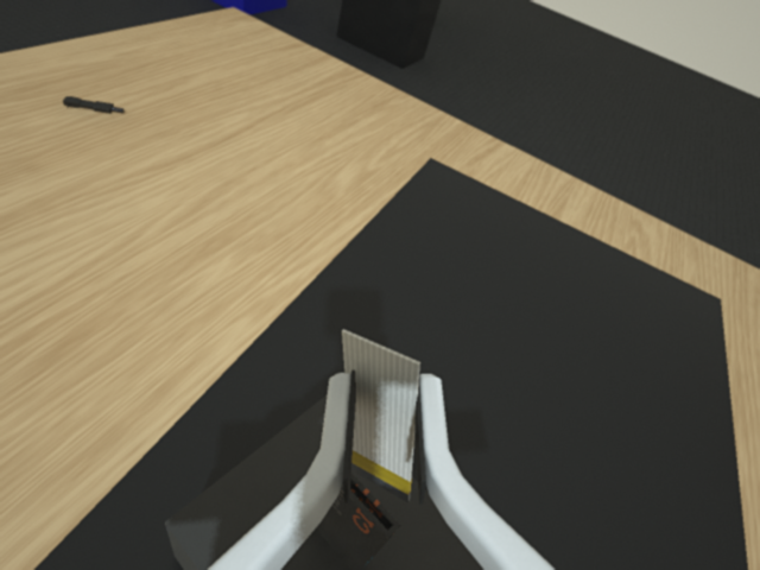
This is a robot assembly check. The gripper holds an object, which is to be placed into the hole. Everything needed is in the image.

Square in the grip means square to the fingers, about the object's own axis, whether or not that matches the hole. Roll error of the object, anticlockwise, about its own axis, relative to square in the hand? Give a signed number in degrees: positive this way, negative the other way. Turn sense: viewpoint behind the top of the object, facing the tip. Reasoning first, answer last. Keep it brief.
Across its tip, its midline runs from x=352, y=468 to x=408, y=501
Square in the fingers, that would run from x=347, y=484 to x=412, y=485
So it's rolled about 30° clockwise
Answer: -30

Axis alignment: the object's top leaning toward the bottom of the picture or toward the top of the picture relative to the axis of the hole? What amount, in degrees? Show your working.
Tip at x=379, y=484
50 mm back along its center line: x=379, y=351
If it were straight, that would be at x=443, y=385
The difference has a component of 31.4 px toward the top of the picture
At about 4.5 px/mm, that's 31.4 / 4.5 = 7.0 mm
Its top leans asin(7.0 / 50) = 8° that way, so its tip points toward the bottom of the picture
Answer: up, 8 degrees

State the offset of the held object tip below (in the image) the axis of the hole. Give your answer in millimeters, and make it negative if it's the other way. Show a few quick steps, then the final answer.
Tip at x=379, y=484, hole at x=367, y=502
Gap along the axis ≈ 14.2 mm
Pushed straight in, it lands at x=368, y=503
Its miss has a component of 0.8 px toward the bottom of the picture
Scale that way ≈ 3.72 px/mm
Offset = 0.8 / 3.72 = 0.2 mm
Answer: 0.2

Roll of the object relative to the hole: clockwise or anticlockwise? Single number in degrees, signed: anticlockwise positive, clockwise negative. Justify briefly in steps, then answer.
Across its tip, its midline runs from x=352, y=468 to x=408, y=501
Matched to the hole, that would run from x=356, y=464 to x=405, y=506
So it's rolled about 11° anticlockwise
Answer: 11

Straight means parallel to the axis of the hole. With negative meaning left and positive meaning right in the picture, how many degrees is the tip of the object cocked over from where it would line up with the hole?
13°

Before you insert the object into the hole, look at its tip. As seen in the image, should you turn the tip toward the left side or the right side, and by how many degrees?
The left side, 13 degrees

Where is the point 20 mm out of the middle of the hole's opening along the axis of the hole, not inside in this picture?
x=384, y=475

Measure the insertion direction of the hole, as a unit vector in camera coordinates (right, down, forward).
[-0.23, 0.67, 0.71]

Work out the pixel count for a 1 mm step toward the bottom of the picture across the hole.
3.7

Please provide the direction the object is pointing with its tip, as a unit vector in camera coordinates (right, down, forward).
[0.00, 0.78, 0.62]

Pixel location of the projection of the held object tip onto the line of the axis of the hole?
x=379, y=483

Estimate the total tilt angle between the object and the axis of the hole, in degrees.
16 degrees
